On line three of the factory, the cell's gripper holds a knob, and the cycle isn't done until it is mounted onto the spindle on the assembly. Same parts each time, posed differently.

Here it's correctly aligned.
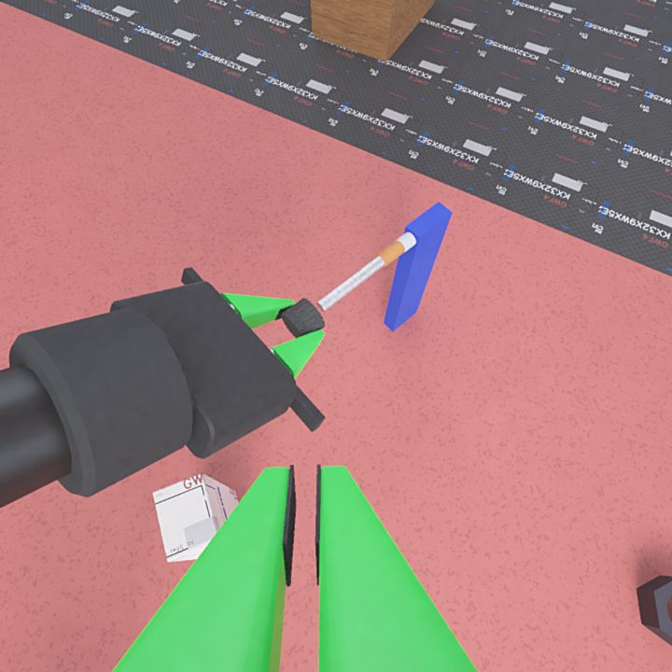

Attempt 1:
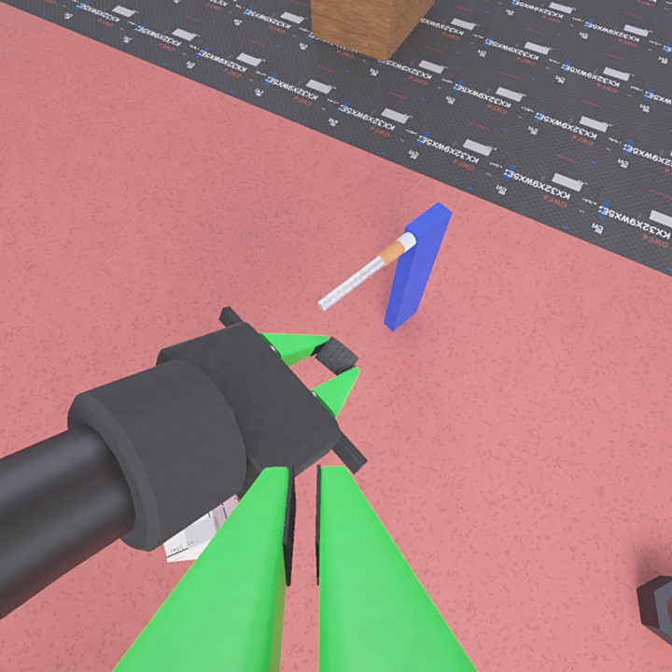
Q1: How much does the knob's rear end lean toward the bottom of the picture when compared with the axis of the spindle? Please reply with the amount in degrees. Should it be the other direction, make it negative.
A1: 12
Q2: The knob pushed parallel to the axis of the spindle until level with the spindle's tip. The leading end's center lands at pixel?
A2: [349, 344]

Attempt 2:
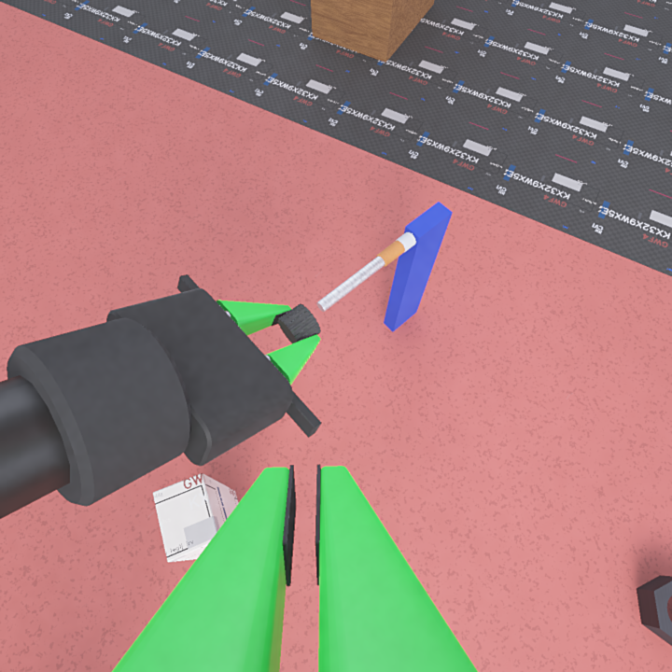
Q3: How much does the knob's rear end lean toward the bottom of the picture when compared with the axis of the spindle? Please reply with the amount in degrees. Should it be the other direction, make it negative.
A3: -2
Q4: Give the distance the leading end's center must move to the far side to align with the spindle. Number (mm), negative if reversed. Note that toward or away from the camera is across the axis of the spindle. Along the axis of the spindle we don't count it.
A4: -2.9
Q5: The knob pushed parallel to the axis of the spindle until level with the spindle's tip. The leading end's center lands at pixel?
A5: [320, 309]

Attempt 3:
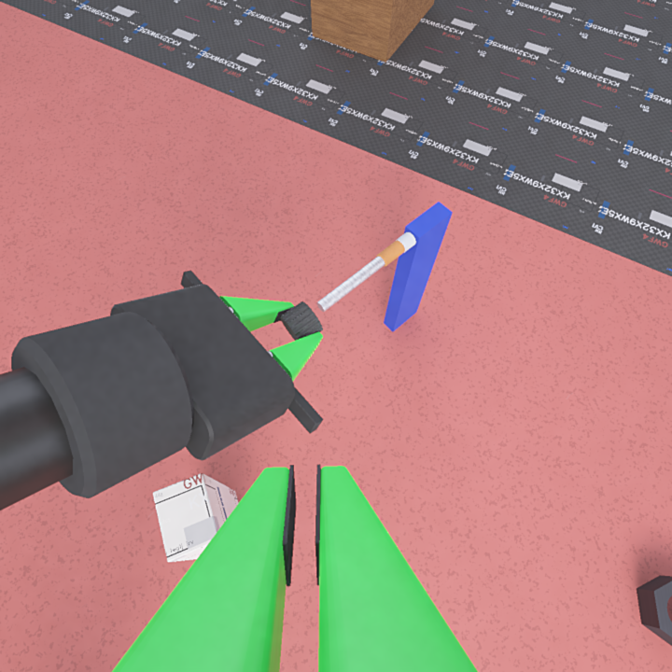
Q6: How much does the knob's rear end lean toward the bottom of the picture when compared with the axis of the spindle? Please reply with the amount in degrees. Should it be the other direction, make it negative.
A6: -2
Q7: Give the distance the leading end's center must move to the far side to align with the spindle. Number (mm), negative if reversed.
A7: -2.3
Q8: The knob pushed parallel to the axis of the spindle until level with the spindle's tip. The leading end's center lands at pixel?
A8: [320, 309]

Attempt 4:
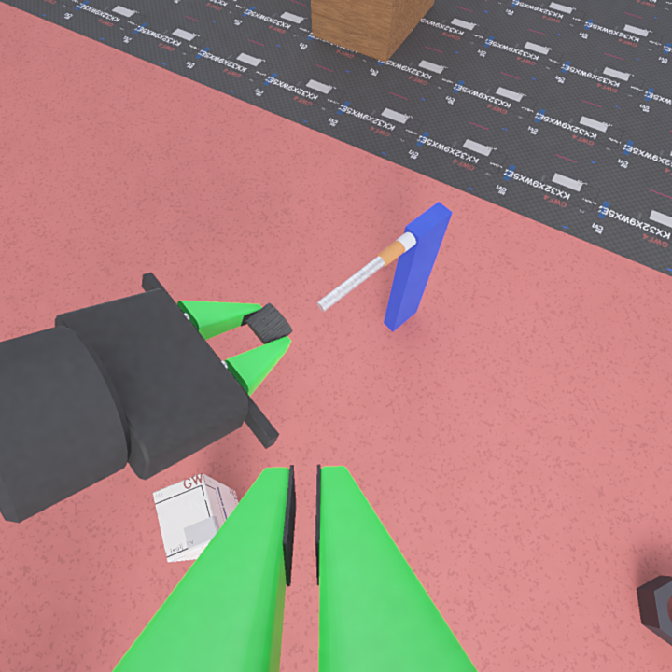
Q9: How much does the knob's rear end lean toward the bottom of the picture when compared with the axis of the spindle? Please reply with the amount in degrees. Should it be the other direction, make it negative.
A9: 3
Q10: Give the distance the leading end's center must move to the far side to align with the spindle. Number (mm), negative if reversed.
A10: 6.0
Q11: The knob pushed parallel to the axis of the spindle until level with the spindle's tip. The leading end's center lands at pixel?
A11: [313, 292]

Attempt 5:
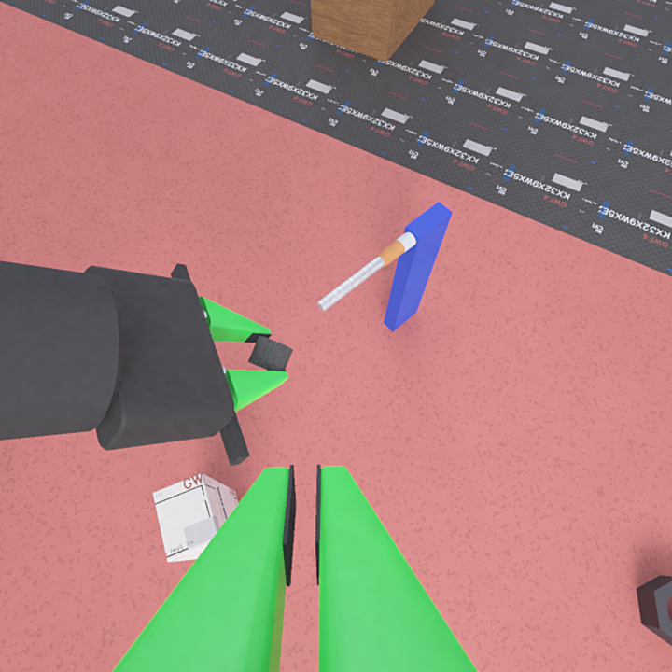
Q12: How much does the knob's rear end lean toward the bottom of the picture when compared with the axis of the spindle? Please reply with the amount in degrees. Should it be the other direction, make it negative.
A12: 30
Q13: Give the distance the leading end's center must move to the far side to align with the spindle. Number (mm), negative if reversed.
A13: -1.7
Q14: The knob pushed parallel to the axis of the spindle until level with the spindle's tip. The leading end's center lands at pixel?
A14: [320, 308]

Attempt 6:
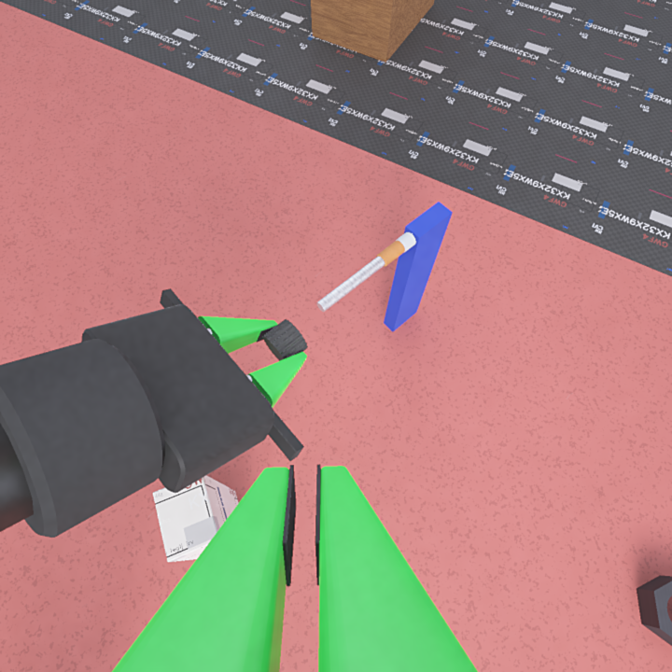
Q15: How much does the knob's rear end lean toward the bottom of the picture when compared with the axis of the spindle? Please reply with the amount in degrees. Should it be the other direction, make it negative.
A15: 0
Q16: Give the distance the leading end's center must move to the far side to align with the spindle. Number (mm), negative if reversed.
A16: 0.8
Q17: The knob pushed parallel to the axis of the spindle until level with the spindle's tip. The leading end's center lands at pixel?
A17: [324, 311]

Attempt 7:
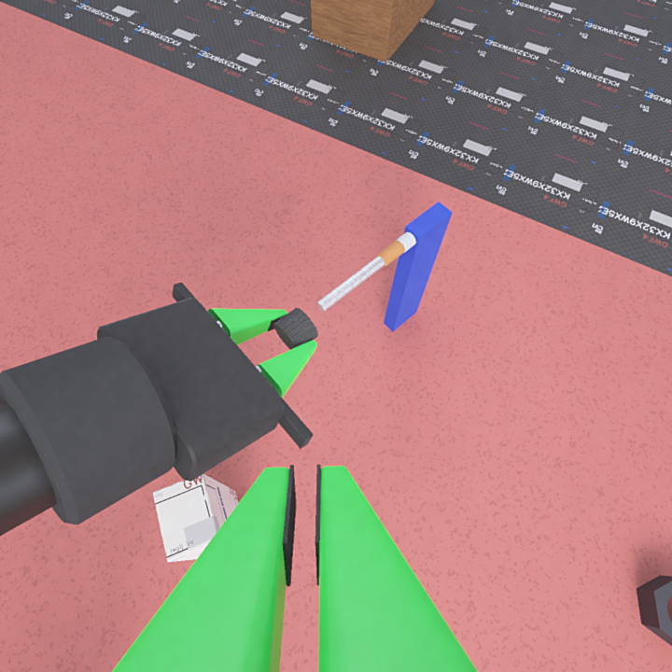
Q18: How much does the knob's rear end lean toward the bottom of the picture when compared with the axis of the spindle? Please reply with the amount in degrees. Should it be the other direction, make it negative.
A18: 0
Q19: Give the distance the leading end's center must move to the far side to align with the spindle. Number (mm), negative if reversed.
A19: 0.5
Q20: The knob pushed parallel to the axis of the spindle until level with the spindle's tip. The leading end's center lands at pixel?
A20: [322, 309]
